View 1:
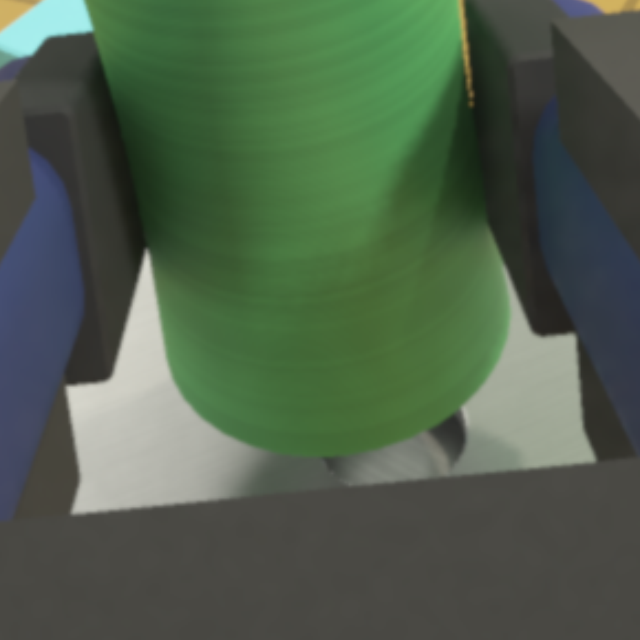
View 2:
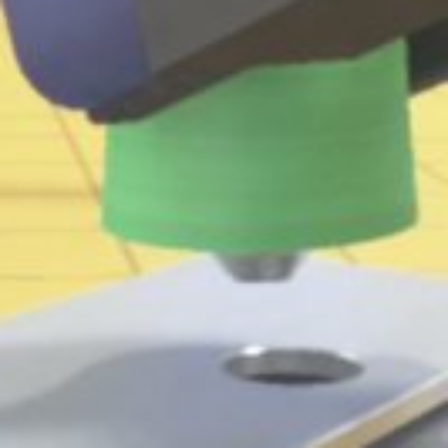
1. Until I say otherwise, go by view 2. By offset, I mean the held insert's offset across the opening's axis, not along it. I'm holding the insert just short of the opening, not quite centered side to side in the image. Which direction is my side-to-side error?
Leftward.

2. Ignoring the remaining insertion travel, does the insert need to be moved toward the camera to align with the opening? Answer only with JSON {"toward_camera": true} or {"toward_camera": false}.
{"toward_camera": false}

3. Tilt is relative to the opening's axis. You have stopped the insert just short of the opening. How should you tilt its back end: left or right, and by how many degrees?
Right, 3°

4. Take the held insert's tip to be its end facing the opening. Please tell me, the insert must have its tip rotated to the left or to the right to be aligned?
To the left.

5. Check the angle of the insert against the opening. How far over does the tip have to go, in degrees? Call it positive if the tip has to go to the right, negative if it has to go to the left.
-3°
